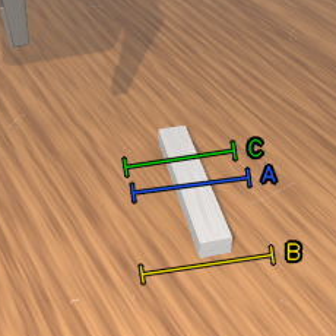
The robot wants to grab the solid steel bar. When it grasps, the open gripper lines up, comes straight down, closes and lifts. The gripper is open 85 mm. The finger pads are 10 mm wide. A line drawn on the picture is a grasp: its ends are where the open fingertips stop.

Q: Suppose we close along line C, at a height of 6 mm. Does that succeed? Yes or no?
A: Yes
